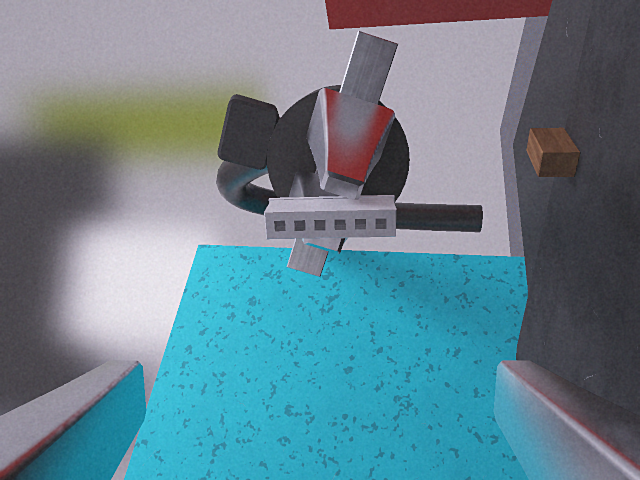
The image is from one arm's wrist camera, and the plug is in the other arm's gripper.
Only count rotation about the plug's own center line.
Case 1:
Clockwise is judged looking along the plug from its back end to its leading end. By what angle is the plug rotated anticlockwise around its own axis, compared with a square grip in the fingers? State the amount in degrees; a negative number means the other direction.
-19

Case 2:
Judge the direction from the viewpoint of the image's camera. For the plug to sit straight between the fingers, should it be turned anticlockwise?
no

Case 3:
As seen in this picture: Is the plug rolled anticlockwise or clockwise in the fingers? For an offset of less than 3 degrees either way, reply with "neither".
anticlockwise

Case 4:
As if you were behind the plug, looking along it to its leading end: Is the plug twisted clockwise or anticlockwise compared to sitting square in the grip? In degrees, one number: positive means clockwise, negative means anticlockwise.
19
